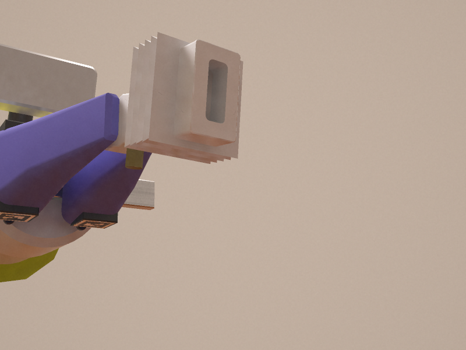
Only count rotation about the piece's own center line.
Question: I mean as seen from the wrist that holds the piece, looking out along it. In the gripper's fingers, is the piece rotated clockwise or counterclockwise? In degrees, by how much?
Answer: 0 deg
